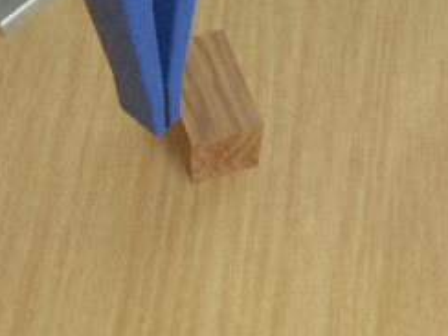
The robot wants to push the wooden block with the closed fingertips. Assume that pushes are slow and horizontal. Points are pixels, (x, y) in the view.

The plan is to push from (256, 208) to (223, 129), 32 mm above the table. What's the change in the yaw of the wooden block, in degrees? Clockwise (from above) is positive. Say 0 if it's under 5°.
0
